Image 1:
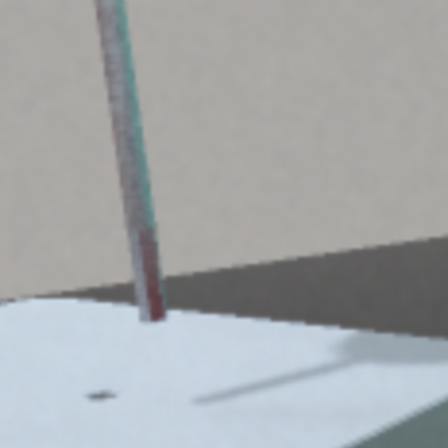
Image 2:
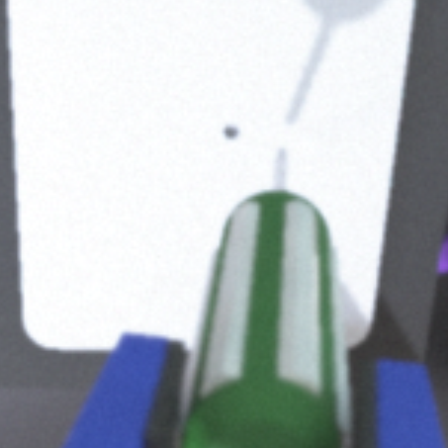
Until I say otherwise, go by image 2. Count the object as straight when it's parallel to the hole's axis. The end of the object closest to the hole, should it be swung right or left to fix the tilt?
It should be swung left.
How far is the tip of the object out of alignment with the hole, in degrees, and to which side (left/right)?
6 degrees, right
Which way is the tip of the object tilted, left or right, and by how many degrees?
Right, 6 degrees
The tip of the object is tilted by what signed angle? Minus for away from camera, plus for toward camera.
-7°
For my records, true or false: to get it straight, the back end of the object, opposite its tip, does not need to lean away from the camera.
False
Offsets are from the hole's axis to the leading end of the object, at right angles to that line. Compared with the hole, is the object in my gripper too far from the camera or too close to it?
It's too far from the camera.
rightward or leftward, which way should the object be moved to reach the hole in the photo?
leftward
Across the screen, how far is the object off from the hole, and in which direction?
8.7 mm to the right
